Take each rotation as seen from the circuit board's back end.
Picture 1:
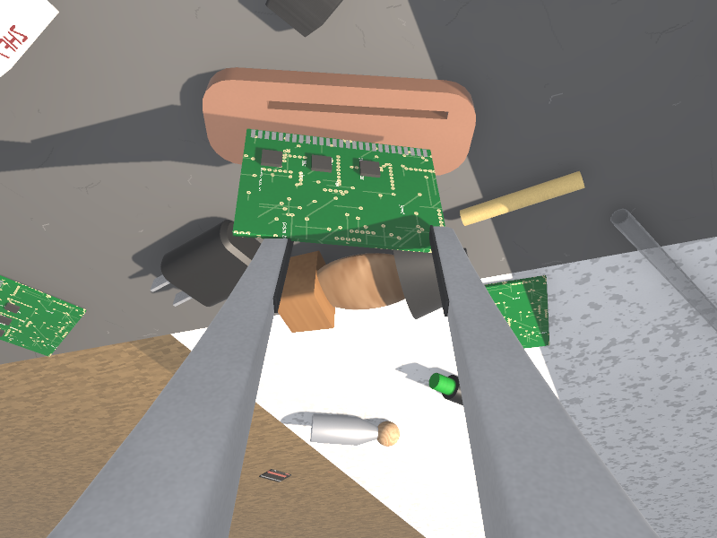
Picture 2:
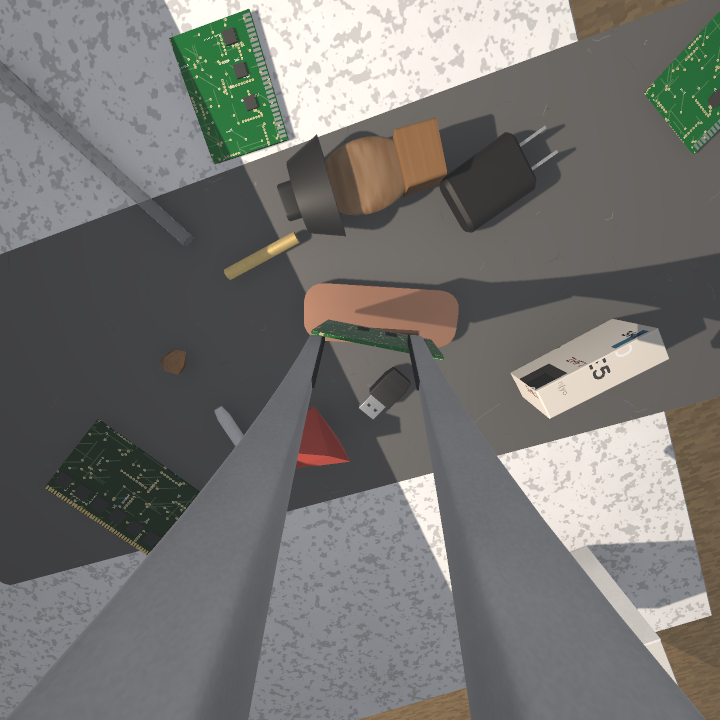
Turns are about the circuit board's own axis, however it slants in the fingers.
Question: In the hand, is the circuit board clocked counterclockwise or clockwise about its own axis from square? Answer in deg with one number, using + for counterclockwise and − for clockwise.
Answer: -10

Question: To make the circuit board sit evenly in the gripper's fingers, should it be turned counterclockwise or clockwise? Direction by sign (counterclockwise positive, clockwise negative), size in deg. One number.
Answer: 10

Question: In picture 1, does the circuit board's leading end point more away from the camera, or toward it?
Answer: Away
